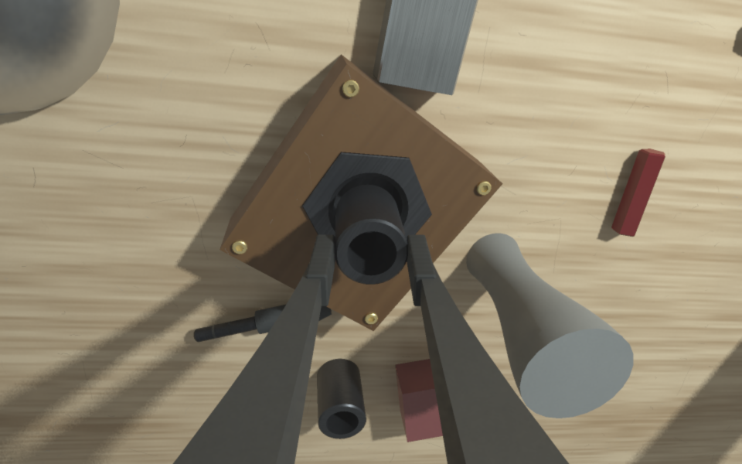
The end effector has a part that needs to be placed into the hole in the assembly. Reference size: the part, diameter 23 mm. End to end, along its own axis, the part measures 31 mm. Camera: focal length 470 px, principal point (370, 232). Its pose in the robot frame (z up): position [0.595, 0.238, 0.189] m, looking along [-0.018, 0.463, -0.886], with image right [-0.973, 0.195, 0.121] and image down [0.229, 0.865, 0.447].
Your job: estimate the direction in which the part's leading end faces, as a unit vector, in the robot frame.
[-0.06, 0.04, -1.00]
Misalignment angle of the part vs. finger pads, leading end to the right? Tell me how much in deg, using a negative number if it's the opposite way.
-3
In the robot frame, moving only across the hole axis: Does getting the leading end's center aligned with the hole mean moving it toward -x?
yes
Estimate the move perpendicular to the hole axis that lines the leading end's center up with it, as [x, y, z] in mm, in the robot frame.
[-1.0, 0.3, 0.0]
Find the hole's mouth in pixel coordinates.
(368, 211)
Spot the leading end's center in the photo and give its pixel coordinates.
(366, 214)
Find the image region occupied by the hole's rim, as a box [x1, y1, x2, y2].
[333, 177, 403, 241]
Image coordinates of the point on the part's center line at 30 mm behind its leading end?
(371, 251)
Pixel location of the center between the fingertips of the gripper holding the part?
(370, 247)
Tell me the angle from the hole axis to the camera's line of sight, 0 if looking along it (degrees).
25°
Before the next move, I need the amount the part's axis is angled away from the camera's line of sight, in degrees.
23°
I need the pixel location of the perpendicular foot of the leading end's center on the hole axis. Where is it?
(369, 214)
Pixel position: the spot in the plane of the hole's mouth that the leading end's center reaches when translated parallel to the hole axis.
(366, 210)
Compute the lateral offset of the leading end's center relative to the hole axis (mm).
1.0 mm
